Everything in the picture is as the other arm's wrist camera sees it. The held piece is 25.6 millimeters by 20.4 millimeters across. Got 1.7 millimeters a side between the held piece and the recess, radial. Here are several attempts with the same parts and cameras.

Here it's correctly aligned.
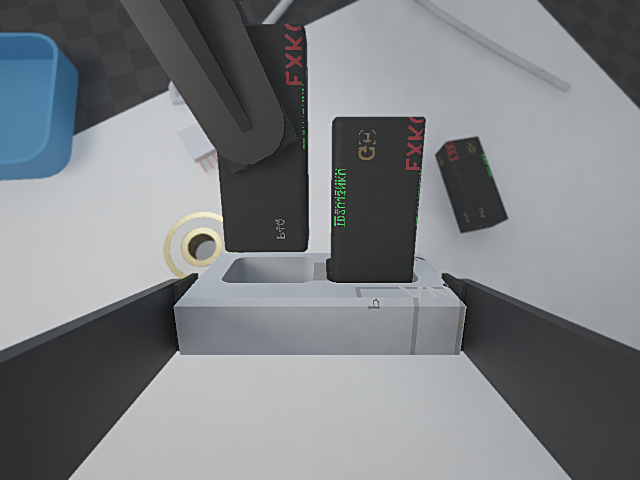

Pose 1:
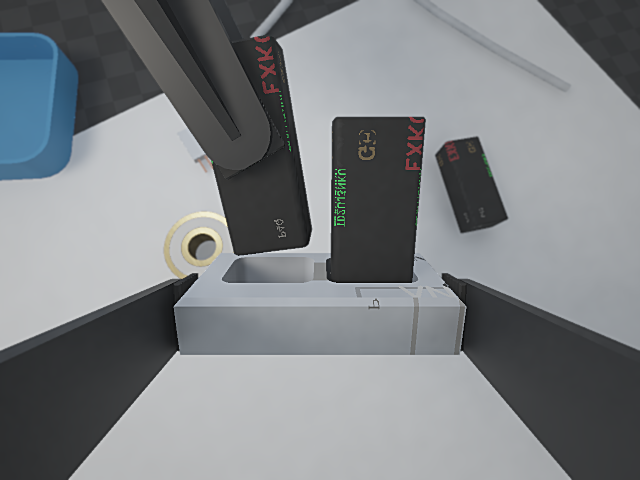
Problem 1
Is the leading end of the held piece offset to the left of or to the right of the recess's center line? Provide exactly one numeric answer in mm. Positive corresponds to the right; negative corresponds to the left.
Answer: 2

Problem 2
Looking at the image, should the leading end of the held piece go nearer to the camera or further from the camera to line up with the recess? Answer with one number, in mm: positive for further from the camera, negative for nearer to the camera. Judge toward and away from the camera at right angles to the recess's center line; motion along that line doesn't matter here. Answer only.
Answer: -7

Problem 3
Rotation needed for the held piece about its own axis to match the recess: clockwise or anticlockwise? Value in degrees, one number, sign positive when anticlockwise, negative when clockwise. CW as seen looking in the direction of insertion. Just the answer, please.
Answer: 2.8
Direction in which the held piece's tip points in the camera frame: [0.15, 0.94, 0.32]

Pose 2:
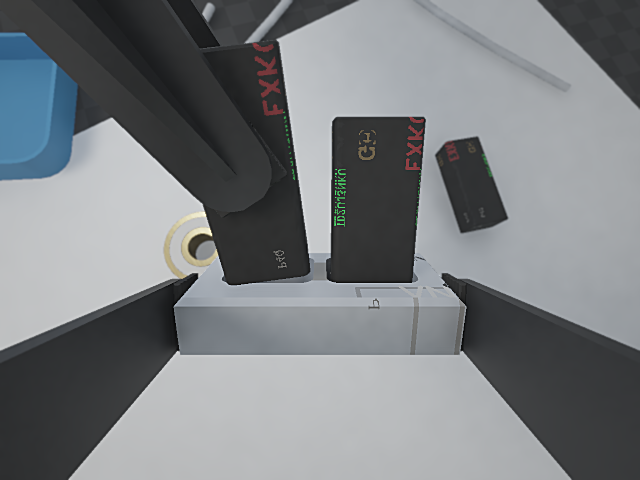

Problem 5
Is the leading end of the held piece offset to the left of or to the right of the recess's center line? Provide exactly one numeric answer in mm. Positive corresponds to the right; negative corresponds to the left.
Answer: 0

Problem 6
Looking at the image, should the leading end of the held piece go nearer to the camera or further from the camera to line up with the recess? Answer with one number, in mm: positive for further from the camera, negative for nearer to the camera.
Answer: 4

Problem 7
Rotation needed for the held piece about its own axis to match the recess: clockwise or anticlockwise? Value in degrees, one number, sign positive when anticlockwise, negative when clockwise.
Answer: -4.1
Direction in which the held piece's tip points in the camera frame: [0.10, 0.85, 0.52]
